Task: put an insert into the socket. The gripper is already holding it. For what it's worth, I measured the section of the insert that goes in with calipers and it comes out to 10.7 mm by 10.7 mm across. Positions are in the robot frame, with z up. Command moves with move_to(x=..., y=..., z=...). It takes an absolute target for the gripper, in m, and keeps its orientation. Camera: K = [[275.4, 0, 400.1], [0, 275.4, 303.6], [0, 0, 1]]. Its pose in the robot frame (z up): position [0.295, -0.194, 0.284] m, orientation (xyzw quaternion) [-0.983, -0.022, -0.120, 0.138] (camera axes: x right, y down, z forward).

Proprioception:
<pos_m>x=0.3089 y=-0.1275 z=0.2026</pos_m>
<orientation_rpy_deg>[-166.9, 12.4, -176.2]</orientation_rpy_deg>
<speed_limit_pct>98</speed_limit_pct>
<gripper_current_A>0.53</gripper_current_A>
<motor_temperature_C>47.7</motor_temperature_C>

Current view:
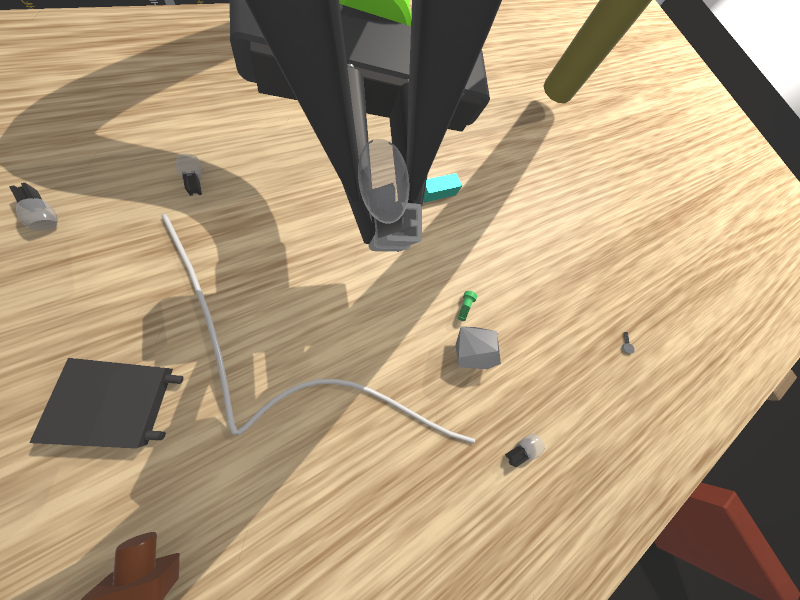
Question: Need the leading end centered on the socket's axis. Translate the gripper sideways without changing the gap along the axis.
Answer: move_to(x=0.3186, y=-0.1240, z=0.2026)
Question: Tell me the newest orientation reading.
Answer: [-166.9, 12.4, -176.2]
